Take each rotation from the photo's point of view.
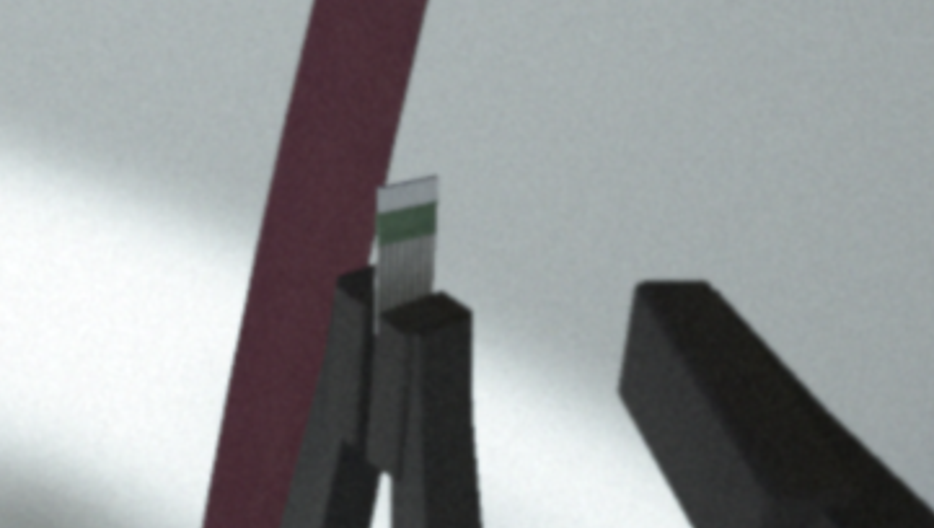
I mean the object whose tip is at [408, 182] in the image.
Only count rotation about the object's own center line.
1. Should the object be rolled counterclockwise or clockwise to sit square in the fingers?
Counterclockwise
